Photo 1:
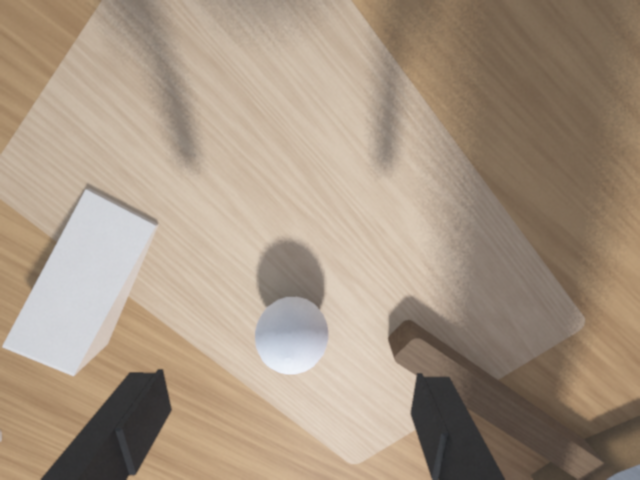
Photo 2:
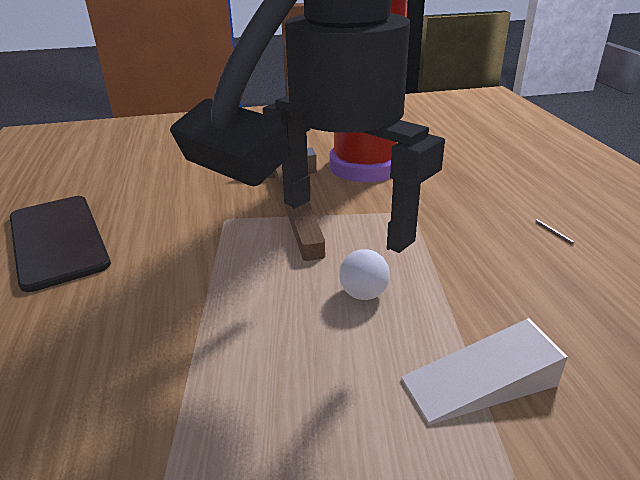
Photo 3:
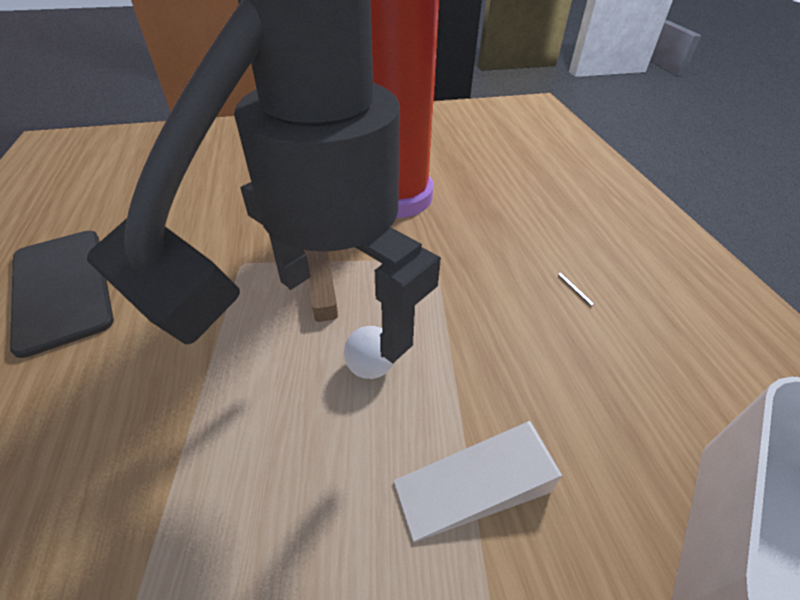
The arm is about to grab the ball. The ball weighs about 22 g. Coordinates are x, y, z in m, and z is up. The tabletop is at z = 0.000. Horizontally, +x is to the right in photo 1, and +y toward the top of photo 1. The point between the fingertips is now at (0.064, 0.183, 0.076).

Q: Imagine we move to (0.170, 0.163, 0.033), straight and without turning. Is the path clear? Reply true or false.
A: true

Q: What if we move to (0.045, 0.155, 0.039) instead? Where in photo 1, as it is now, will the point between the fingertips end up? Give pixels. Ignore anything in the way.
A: (262, 372)

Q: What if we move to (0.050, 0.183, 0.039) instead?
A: (268, 326)

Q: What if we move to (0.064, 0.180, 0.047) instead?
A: (297, 344)

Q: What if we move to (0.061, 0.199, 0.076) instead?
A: (277, 354)
